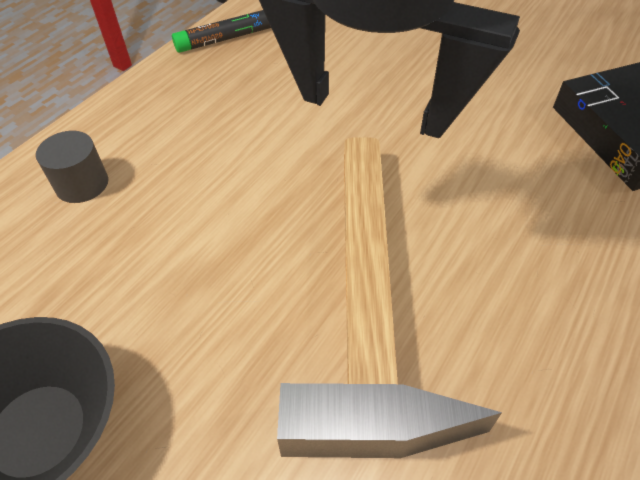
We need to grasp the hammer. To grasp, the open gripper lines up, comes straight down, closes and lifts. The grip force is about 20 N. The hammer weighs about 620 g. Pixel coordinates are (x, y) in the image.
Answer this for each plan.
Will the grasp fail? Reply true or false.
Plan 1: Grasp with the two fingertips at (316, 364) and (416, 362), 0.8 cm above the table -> false
